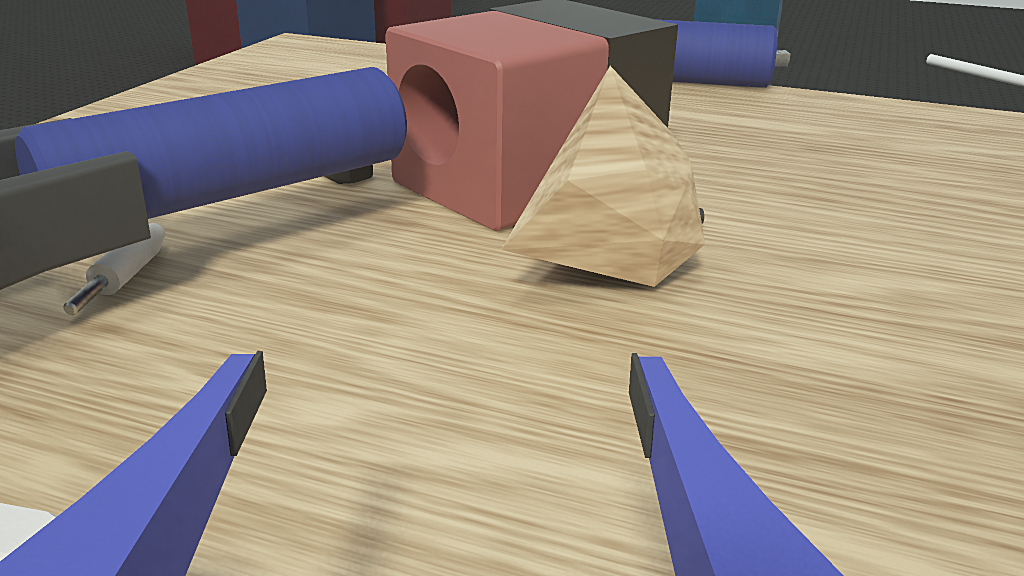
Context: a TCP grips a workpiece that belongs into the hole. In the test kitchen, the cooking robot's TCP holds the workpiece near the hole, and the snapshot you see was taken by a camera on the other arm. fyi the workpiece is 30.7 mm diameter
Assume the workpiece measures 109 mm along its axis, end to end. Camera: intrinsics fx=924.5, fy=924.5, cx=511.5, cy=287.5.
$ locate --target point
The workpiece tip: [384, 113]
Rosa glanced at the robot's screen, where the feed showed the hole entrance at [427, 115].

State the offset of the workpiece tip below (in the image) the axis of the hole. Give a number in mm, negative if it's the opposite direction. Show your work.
Tip at [384, 113], hole at [427, 115]
Gap along the axis ≈ 17.9 mm
Pushed straight in, it lands at [427, 103]
Its miss has a component of 11.6 px up in the image
Scale that way ≈ 2.98 px/mm
Offset = 11.6 / 2.98 = 3.9 mm
Answer: -3.9
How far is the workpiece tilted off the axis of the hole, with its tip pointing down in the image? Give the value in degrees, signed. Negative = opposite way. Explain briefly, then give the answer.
Tip at [384, 113]
50 mm back along its center line: [242, 142]
If it were straight, that would be at [245, 144]
The difference has a component of 2.3 px up in the image
At about 3.42 px/mm, that's 2.3 / 3.42 = 0.7 mm
Its tail end leans asin(0.7 / 50) = 1° that way, so its tip points down in the image
Answer: 1
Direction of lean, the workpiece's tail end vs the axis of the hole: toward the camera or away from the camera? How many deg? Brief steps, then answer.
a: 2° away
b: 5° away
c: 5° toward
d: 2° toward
If it were straight, the workpiece would be seen about 58° from end-on
It's seen about 60° from end-on
Its tail end leans 60 - 58 = 2° away from the camera, so its tip points toward the camera
Answer: a
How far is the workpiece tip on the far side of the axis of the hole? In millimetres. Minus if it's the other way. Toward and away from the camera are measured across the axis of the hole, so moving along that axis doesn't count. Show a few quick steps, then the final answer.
Tip at [384, 113], hole at [427, 115]
Gap along the axis ≈ 17.9 mm
Pushed straight in, it lands at [427, 103]
Its miss has a component of 3.2 px toward the camera
Scale that way ≈ 1.67 px/mm
Offset = 3.2 / 1.67 = 1.9 mm
Answer: -1.9
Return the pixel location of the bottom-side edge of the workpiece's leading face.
[394, 152]
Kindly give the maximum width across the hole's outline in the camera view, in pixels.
102 px
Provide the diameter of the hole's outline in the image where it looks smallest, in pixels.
57 px
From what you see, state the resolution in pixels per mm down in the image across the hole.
3.0
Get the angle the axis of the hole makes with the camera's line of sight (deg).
55°
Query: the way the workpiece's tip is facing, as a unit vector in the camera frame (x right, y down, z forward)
[0.78, -0.28, 0.56]
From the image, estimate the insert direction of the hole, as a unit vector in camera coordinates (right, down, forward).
[0.75, -0.30, 0.59]
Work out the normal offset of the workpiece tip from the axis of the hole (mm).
4.3 mm
